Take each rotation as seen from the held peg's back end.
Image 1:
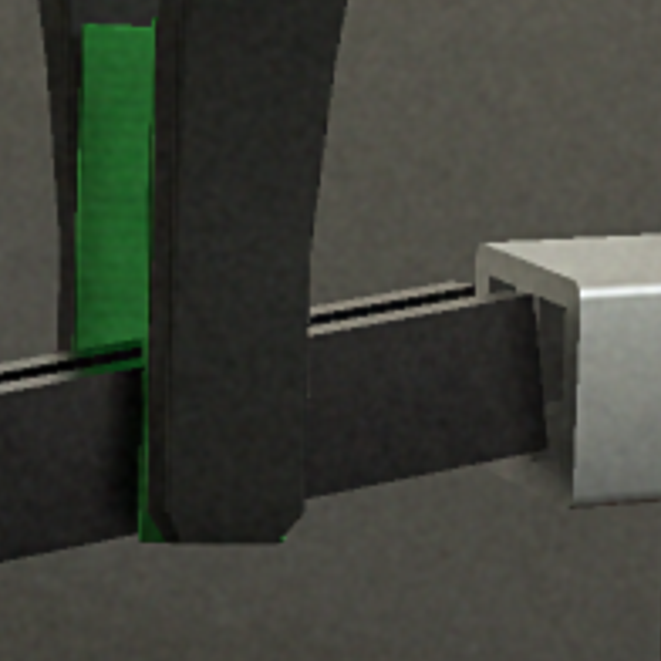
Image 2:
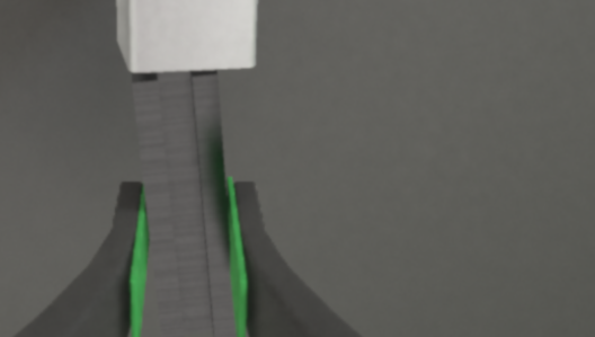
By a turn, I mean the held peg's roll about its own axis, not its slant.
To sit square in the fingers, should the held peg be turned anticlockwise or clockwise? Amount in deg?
4 degrees anticlockwise
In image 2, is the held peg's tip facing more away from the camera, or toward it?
toward
